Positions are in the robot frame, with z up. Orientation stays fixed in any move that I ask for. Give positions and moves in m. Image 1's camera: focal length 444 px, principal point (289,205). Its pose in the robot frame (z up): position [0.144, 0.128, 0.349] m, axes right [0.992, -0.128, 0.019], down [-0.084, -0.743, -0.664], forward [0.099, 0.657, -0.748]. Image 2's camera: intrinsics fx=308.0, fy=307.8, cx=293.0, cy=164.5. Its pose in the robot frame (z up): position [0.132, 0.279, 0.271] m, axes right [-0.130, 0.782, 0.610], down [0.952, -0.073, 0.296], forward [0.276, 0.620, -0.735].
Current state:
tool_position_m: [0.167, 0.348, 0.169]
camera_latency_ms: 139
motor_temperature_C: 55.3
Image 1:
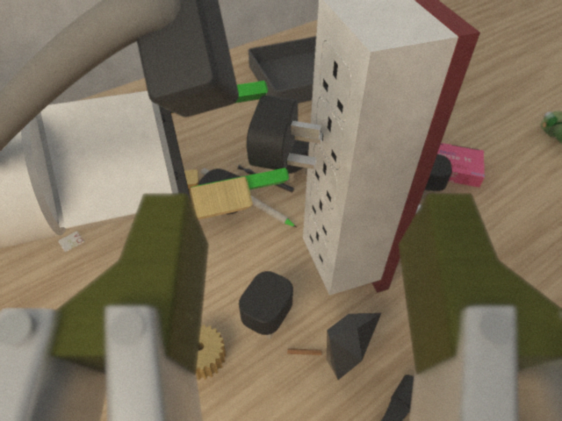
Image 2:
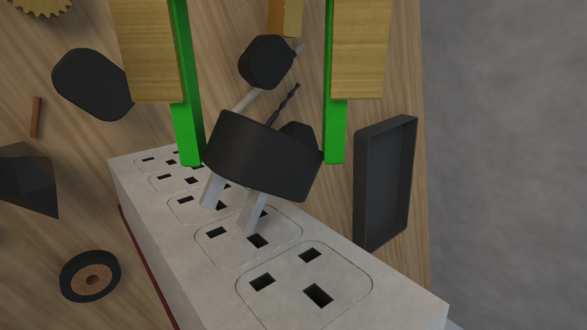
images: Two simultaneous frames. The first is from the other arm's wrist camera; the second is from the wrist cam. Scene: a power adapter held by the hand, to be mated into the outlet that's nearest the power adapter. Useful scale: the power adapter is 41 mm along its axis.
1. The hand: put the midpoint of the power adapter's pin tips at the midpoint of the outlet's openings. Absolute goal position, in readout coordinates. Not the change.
[0.174, 0.355, 0.168]
